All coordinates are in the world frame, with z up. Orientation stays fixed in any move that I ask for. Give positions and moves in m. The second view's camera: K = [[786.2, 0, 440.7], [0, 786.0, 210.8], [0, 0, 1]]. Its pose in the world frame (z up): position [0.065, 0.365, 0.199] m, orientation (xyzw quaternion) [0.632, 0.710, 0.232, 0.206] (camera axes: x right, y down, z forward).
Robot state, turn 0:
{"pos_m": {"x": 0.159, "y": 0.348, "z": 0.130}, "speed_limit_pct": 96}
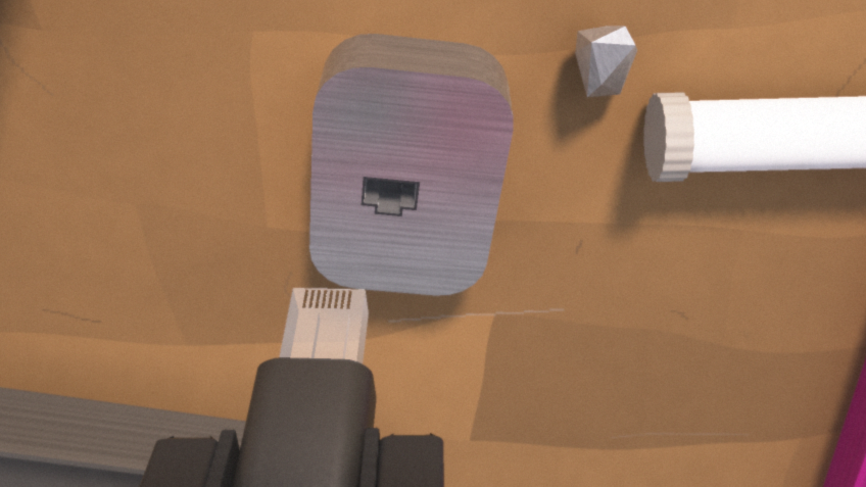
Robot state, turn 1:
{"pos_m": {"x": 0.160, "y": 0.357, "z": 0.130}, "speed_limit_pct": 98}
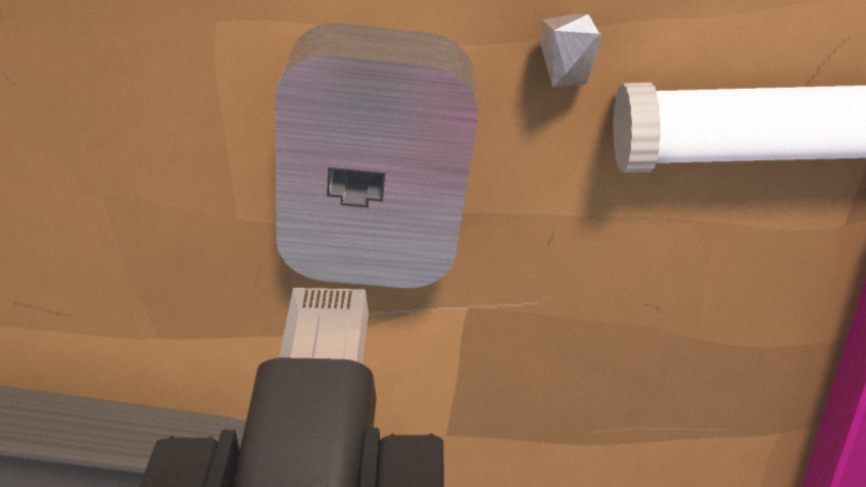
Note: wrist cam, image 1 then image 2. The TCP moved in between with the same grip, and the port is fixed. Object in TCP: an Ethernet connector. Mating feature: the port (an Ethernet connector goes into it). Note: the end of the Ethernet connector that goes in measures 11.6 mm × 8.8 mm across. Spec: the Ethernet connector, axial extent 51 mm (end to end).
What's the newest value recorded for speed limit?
98%

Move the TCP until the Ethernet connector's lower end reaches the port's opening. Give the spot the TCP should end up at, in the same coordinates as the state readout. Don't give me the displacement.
{"x": 0.176, "y": 0.357, "z": 0.073}

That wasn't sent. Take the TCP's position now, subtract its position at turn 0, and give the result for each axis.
{"x": 0.001, "y": 0.009, "z": 0.000}

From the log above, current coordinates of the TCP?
{"x": 0.160, "y": 0.357, "z": 0.130}
